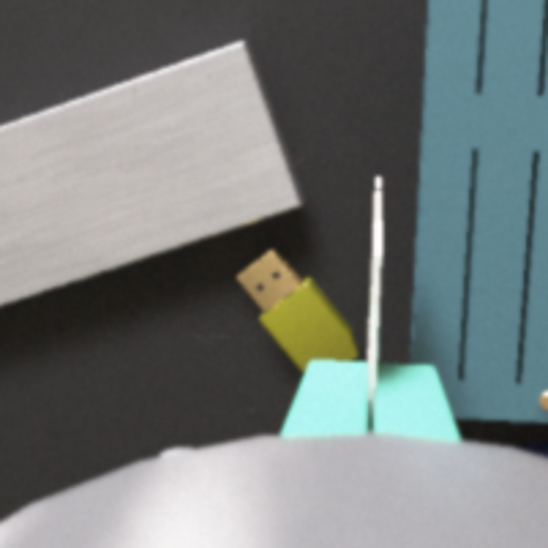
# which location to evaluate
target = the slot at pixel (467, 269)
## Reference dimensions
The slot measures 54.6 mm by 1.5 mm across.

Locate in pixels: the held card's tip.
(373, 296)
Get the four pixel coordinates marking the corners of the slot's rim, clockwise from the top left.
(471, 152), (478, 152), (464, 380), (457, 379)
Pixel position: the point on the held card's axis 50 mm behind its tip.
(371, 363)
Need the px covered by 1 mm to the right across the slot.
4.4
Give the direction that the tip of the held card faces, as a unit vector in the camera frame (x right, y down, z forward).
[0.02, -0.22, 0.97]
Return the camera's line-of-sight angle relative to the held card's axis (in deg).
14°
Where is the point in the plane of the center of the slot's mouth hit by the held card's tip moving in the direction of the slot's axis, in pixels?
(373, 293)
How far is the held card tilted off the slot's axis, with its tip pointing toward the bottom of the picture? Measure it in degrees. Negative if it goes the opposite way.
0
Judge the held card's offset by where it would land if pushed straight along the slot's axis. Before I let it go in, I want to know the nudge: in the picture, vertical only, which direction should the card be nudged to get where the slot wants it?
Up
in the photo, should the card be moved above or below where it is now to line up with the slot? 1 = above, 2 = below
1
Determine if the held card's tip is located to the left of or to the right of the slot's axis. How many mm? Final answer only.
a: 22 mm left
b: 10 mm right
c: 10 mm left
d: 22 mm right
a
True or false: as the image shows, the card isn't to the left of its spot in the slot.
False
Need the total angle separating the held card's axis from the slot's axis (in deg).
1°
